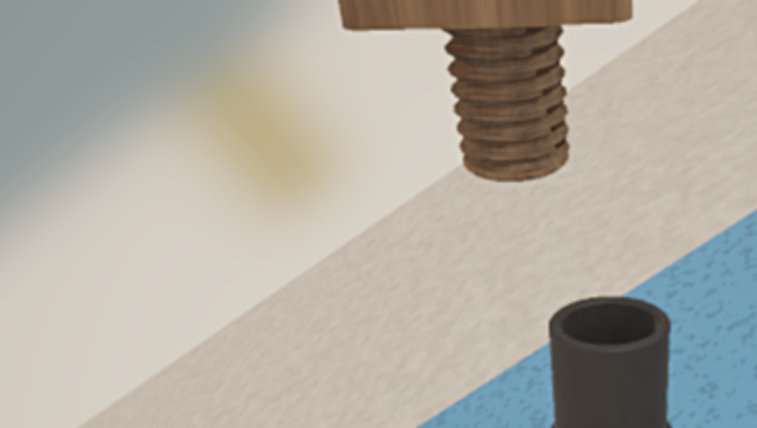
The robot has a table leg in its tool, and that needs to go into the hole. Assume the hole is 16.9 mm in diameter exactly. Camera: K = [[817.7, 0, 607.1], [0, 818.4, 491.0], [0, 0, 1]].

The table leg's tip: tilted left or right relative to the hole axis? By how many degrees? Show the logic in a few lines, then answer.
Tip at (516,160)
10 mm back along its center line: (508,87)
If it were straight, that would be at (510,84)
The difference has a component of 1.3 px left
At about 7.35 px/mm, that's 1.3 / 7.35 = 0.2 mm
Its back end leans asin(0.2 / 10) = 1° that way, so its tip points right
Answer: 1° right
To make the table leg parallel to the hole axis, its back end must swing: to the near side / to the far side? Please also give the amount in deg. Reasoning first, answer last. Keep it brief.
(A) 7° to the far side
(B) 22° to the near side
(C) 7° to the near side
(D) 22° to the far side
Tip at (516,160)
10 mm back along its center line: (508,87)
If it were straight, that would be at (510,84)
The difference has a component of 2.1 px to the near side
At about 1.64 px/mm, that's 2.1 / 1.64 = 1.3 mm
Its back end leans asin(1.3 / 10) = 7° that way, so its tip points to the far side
Answer: A
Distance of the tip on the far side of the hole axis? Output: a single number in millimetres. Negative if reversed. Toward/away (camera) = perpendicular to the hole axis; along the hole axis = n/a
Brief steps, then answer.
Tip at (516,160), hole at (609,320)
Gap along the axis ≈ 29.5 mm
Pushed straight in, it lands at (531,344)
Its miss has a component of 20.6 px to the near side
Scale that way ≈ 2.69 px/mm
Offset = 20.6 / 2.69 = 7.7 mm
Answer: -7.7
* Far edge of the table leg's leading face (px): (517,140)
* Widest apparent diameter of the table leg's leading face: 100 px
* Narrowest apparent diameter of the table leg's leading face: 42 px
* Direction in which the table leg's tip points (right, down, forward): [0.02, 0.70, 0.71]
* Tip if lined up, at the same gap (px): (606,142)
